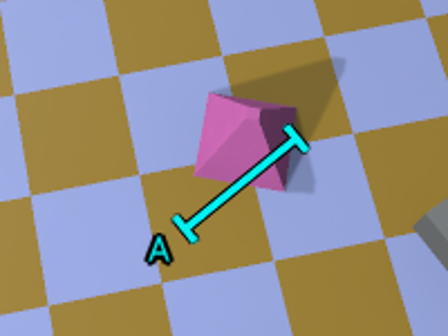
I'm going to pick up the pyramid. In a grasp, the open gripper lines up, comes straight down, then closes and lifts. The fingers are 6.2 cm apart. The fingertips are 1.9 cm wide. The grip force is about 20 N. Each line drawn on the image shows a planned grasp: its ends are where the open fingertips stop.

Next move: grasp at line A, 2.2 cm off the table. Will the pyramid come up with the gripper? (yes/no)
no
